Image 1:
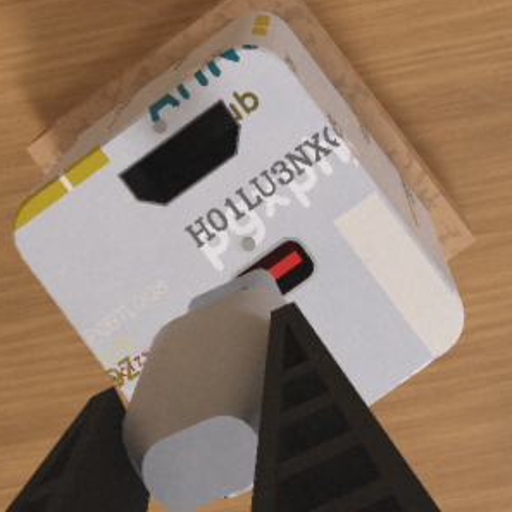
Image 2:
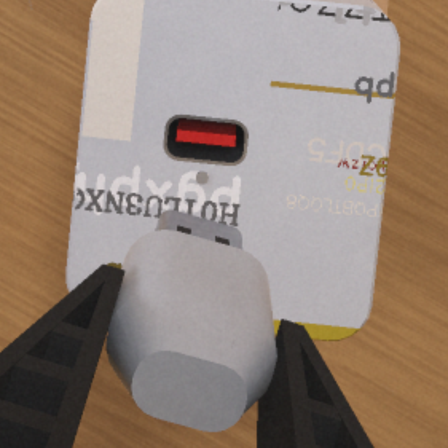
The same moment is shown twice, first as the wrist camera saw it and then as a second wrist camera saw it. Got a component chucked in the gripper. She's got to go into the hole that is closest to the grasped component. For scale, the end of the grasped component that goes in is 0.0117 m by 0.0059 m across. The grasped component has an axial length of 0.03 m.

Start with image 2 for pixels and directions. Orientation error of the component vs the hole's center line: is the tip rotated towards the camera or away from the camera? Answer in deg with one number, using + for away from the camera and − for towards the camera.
-1

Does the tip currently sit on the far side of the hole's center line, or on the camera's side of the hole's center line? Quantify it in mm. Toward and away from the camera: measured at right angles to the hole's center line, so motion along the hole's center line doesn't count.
Far side, 6.5 mm

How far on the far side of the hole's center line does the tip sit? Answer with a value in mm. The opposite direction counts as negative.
6.5

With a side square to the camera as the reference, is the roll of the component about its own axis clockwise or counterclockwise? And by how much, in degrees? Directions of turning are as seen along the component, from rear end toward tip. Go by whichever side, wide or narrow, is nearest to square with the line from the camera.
Clockwise, 13°

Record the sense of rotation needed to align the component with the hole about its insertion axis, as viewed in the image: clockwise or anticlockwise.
anticlockwise

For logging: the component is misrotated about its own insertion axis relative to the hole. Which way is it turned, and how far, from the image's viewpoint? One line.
clockwise 11 degrees
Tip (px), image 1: (235, 303)
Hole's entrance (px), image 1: (273, 276)
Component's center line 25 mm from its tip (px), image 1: (209, 431)
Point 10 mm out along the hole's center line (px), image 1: (270, 310)
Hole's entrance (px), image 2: (205, 140)
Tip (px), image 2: (197, 237)
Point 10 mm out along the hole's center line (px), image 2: (203, 165)
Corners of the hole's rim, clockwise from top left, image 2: (169, 116), (246, 124), (242, 163), (165, 155)
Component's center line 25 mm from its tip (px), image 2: (191, 360)
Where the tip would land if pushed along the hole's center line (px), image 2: (203, 180)
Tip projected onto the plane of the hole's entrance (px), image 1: (245, 241)

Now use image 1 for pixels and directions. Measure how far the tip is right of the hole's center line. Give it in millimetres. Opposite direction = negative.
-4.6

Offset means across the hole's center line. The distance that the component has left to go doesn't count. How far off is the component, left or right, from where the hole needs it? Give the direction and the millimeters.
4.6 mm left
